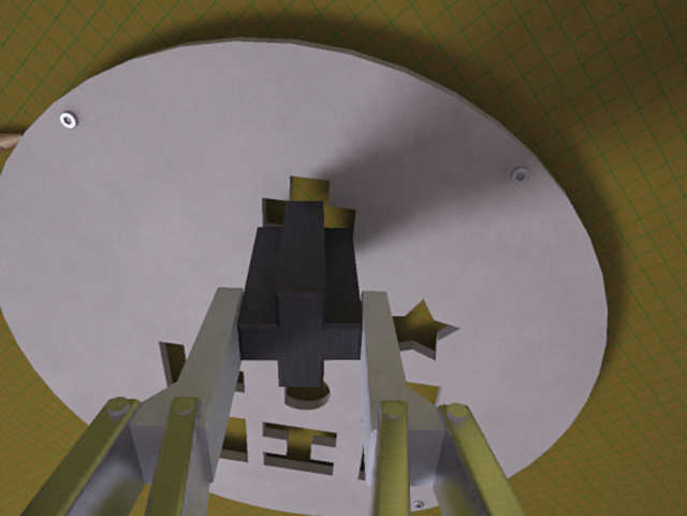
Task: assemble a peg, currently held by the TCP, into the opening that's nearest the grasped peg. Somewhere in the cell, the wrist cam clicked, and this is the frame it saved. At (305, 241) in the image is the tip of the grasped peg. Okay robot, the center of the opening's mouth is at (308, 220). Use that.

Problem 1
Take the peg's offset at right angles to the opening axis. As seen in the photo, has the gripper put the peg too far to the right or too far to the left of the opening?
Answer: It has put it too far to the right.

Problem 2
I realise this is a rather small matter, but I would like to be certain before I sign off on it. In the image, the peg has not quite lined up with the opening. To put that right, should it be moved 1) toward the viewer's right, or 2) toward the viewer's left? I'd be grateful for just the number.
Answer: 2

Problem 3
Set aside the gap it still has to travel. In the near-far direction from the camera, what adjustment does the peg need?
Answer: Move it nearer the camera.

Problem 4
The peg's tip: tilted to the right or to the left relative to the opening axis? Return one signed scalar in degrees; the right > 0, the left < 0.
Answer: -8

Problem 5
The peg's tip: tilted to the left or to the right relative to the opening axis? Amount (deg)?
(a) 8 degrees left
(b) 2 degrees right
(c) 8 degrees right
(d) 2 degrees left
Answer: a

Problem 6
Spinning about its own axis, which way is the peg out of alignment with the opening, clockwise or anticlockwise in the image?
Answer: It's out anticlockwise.

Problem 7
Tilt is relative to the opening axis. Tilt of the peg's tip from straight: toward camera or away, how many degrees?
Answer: Away, 7°

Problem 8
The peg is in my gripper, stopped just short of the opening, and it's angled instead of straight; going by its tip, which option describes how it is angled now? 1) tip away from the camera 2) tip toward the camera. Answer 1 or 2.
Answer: 1

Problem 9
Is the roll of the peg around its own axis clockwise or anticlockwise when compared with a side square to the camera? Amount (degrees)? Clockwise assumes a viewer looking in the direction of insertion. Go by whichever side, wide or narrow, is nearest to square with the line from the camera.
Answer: 2 degrees anticlockwise
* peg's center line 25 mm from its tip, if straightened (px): (292, 278)
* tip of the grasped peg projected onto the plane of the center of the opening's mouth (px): (309, 229)
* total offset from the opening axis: 5 mm
